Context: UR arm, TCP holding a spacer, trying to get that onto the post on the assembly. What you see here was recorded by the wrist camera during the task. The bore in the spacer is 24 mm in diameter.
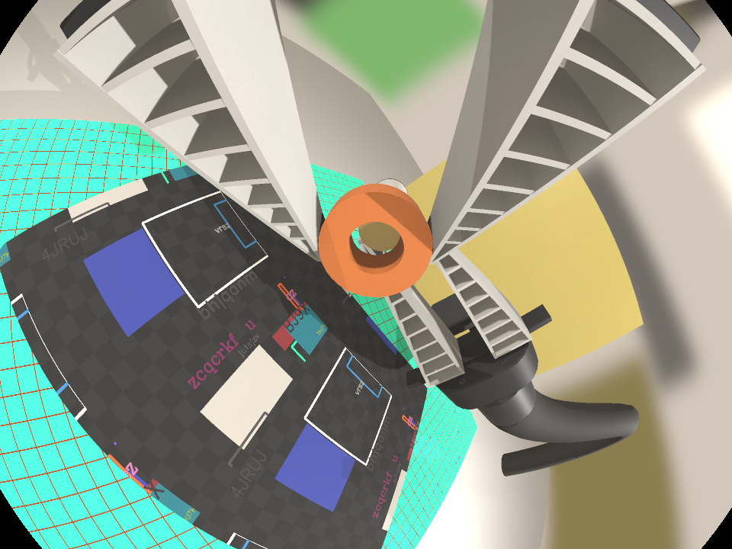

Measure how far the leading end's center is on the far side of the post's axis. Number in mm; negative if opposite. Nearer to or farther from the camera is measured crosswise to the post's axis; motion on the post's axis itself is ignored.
0.6
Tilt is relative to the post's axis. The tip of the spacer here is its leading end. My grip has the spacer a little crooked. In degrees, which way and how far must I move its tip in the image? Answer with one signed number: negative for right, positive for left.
-5°
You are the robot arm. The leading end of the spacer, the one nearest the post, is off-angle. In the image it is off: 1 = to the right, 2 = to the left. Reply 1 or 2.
2
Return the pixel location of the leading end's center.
[375, 232]
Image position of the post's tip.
[381, 229]
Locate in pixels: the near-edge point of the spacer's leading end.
[389, 185]
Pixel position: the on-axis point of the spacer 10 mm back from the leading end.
[375, 240]
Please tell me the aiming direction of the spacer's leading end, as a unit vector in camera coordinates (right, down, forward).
[0.02, -0.48, 0.88]
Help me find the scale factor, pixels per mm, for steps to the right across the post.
2.0
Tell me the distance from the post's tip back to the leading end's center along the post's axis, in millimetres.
5.0 mm
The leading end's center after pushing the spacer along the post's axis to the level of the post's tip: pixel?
[376, 229]
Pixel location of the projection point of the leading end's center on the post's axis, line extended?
[380, 232]
